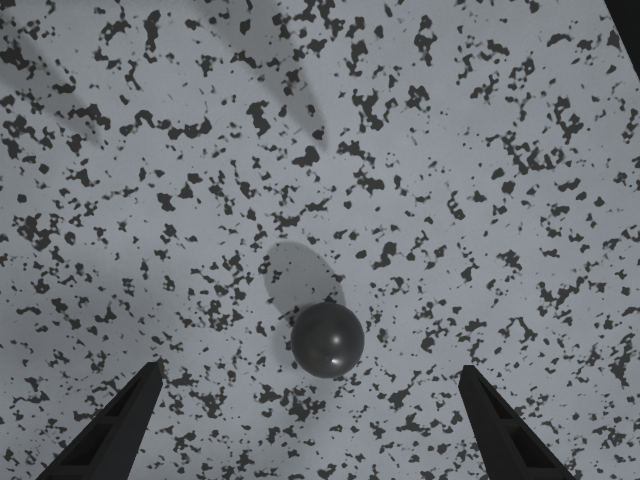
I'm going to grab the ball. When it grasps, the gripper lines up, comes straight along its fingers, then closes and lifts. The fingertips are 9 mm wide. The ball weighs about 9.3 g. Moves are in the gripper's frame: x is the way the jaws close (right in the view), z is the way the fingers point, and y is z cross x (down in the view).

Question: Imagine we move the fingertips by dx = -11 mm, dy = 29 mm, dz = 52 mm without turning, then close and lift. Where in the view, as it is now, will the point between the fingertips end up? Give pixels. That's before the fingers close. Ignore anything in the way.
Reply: [287, 329]

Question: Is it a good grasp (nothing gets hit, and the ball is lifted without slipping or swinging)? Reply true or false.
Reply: true

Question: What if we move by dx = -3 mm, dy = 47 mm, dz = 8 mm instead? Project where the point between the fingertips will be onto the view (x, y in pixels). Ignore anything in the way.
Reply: [303, 449]

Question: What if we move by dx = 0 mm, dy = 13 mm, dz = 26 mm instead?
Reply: [312, 344]
